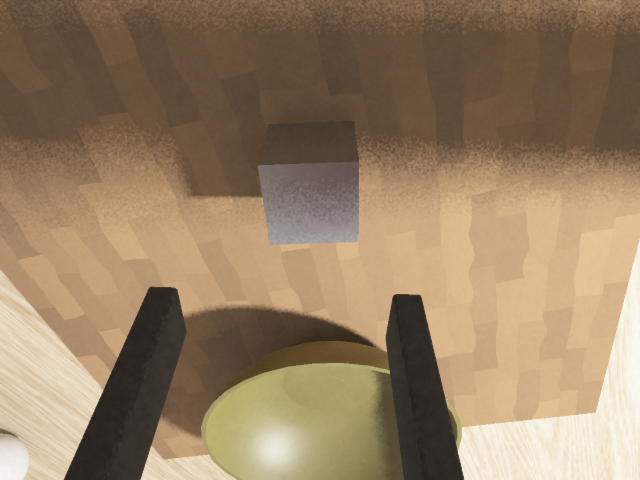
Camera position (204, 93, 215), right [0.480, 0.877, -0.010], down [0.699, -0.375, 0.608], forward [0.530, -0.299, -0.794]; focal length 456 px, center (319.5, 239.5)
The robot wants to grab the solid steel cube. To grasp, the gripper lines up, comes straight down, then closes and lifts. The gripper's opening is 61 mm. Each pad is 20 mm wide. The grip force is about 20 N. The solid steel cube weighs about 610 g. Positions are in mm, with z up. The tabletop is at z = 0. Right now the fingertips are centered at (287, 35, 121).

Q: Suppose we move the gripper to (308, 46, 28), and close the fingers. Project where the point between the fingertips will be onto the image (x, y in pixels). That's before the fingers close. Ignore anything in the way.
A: (341, 190)

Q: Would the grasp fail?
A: Yes
